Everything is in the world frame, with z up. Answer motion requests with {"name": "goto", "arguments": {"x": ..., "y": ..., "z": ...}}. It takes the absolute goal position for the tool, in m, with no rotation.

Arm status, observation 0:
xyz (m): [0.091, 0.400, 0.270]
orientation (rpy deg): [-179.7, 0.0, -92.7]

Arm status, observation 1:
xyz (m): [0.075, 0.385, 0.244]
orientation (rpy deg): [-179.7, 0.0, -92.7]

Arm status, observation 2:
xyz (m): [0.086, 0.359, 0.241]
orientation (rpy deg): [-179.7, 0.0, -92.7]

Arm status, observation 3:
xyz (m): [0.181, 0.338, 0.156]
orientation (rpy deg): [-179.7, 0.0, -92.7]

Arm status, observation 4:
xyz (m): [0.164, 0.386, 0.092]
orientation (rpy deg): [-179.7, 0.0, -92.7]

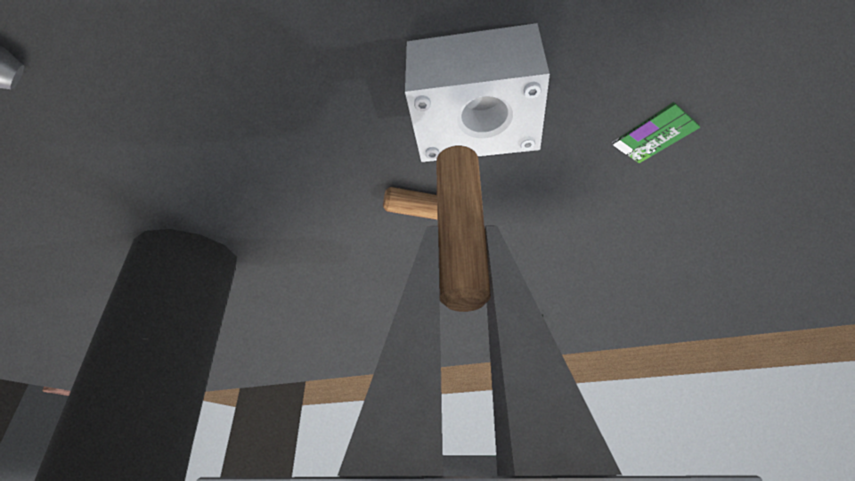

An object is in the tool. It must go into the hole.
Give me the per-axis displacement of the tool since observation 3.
[-0.017, 0.048, -0.064]

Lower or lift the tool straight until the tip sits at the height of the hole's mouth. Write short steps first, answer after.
Now at [0.164, 0.386, 0.092]
Move by [0.000, 0.000, -0.024]
x: 0.164 + 0.000 = 0.164
y: 0.386 + 0.000 = 0.386
z: 0.092 - 0.024 = 0.068
So: {"name": "goto", "arguments": {"x": 0.164, "y": 0.386, "z": 0.068}}
